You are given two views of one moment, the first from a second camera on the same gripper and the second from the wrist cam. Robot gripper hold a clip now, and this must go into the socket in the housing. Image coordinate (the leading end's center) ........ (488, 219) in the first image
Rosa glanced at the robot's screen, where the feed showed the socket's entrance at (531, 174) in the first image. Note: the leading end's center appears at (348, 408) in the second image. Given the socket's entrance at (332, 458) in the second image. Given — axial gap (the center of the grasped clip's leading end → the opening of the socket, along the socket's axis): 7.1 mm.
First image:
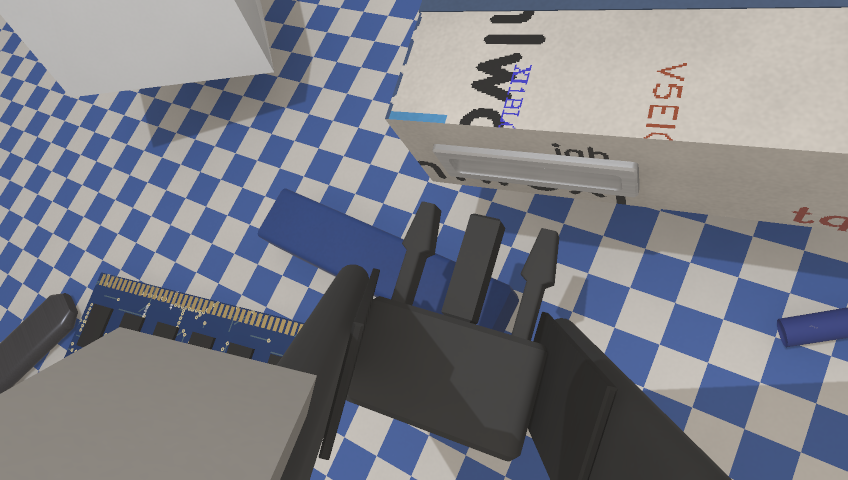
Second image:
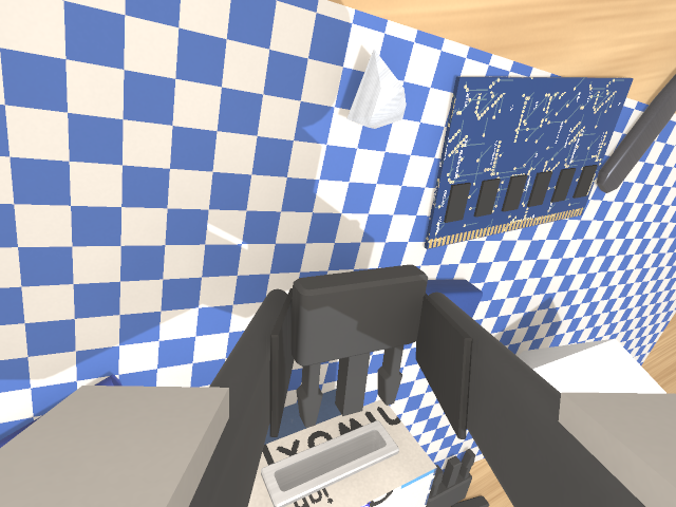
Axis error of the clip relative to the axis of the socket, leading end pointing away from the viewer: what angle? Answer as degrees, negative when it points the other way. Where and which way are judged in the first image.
-6

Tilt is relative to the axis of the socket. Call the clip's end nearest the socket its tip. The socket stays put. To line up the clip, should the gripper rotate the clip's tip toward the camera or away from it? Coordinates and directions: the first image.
Rotate the tip 6° away from the camera.

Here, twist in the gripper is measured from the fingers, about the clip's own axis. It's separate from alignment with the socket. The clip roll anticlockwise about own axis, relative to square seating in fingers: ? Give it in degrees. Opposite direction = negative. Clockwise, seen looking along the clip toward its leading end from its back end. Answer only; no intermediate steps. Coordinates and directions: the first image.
24

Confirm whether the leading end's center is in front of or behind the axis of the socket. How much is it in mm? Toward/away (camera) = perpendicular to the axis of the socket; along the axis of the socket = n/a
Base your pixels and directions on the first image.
9.6 mm behind

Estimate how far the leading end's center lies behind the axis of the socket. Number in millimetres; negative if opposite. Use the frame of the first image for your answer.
9.6

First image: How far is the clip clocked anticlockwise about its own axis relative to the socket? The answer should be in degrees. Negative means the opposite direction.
-4

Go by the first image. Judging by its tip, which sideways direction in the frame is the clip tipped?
Right

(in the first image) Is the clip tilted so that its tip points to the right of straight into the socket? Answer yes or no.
yes

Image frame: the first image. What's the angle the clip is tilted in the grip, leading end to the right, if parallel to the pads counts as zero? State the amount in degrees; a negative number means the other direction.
3
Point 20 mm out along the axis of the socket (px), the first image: (505, 278)
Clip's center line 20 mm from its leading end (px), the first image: (459, 318)
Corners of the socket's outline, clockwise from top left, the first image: (447, 158), (620, 176), (622, 191), (456, 172)
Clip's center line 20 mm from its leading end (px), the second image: (355, 348)
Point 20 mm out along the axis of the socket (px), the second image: (338, 405)
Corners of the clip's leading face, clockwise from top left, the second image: (298, 414), (386, 391), (395, 403), (305, 428)
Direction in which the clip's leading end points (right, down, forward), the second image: [-0.08, 0.92, 0.38]
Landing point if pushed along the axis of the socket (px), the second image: (346, 425)
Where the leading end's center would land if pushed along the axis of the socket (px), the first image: (497, 186)

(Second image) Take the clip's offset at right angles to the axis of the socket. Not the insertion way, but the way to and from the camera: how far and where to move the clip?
10.8 mm closer to the camera

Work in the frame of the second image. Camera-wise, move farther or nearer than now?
Nearer

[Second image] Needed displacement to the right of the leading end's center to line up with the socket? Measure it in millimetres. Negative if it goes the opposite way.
-2.7
